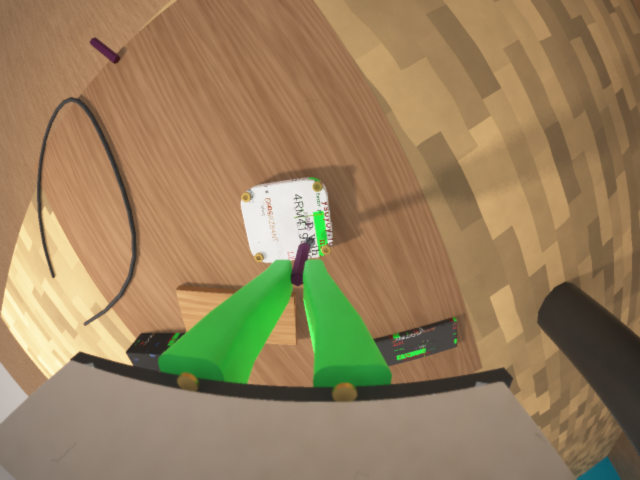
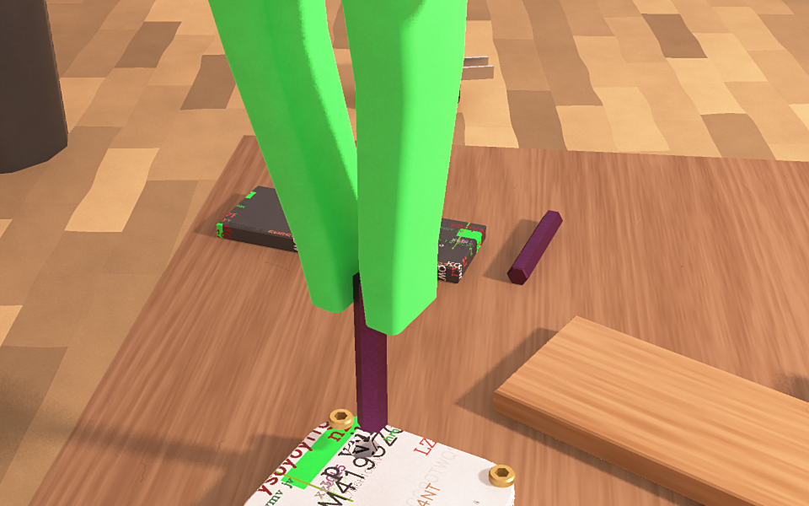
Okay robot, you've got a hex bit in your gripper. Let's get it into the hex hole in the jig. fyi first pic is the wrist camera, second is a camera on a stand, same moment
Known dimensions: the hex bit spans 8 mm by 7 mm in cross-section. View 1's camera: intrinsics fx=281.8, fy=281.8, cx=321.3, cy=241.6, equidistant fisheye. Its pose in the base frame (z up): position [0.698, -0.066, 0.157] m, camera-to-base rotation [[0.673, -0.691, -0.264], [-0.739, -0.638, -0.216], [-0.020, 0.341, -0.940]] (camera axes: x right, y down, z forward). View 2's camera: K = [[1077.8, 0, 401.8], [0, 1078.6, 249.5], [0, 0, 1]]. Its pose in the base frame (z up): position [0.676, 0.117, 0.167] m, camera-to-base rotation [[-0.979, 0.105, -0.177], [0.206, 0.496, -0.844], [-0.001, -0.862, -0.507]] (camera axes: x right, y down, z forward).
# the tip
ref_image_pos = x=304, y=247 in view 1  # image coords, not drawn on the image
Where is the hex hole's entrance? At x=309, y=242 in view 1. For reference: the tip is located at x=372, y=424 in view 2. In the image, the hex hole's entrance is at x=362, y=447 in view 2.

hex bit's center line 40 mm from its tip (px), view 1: x=298, y=274
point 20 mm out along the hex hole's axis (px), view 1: x=307, y=253
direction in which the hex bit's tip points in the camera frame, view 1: [0.02, -0.34, 0.94]
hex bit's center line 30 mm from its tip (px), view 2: x=370, y=330
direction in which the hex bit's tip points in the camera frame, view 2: [0.00, 0.86, 0.51]
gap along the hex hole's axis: 9.0 mm
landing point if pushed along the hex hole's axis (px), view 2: x=373, y=451
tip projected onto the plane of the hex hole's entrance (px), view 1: x=305, y=242
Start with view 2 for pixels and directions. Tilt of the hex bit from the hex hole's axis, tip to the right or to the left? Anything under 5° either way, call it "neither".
neither
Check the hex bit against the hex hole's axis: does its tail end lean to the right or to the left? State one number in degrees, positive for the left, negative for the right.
0
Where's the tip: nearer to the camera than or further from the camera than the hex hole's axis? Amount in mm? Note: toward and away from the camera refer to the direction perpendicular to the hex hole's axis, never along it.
nearer, 1.9 mm
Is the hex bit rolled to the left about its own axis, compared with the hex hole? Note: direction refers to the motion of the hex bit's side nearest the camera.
yes
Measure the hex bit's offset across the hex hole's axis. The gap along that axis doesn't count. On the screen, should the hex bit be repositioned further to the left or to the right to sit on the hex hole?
It should be repositioned further to the left.
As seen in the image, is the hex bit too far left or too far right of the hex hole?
Too far right
